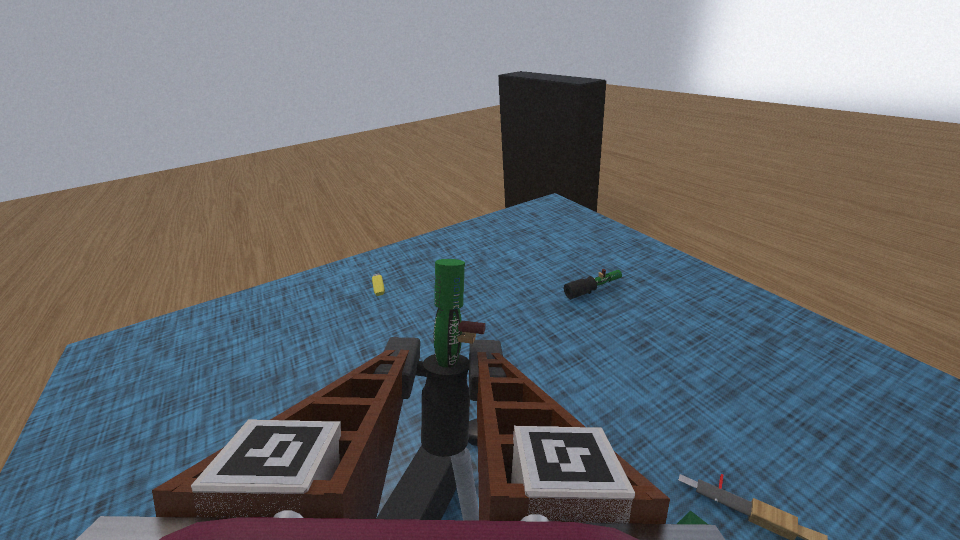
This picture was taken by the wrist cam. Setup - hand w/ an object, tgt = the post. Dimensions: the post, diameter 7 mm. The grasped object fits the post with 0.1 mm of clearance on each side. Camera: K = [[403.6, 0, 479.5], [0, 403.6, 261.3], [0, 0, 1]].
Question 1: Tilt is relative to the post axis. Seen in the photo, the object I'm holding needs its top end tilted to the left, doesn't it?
Yes
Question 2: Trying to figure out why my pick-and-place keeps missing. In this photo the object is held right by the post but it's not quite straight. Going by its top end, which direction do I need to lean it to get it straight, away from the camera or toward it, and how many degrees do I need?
Toward the camera, 16°
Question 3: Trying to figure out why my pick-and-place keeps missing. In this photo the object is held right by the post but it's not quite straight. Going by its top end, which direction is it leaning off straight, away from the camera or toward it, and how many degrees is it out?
Away from the camera, 16°
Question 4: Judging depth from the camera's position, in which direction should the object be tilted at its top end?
Toward the camera's position
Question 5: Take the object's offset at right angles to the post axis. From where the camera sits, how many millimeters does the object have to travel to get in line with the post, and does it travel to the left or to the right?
4 mm, to the right
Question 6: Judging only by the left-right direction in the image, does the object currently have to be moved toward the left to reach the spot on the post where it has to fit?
No
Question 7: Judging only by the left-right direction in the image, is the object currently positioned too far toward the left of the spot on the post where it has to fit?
Yes
